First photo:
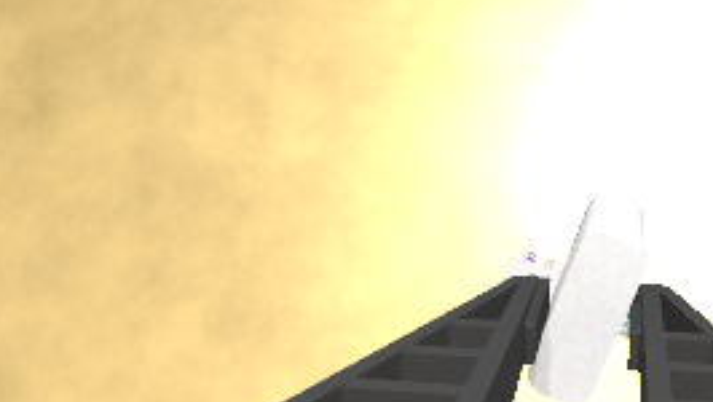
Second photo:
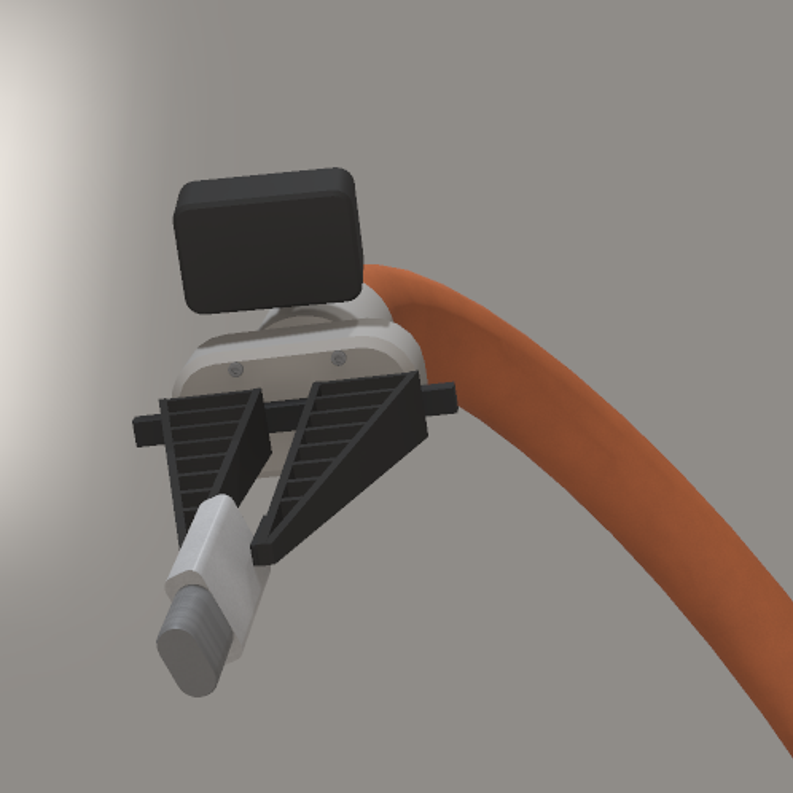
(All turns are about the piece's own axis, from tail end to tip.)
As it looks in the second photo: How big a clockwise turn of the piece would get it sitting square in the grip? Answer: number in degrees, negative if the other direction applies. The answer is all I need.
20
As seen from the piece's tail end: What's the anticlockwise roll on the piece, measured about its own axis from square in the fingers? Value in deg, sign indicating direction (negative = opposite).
-20
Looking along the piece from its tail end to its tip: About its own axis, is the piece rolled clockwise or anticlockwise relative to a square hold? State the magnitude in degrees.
20° clockwise
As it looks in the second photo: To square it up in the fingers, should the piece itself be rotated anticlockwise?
no
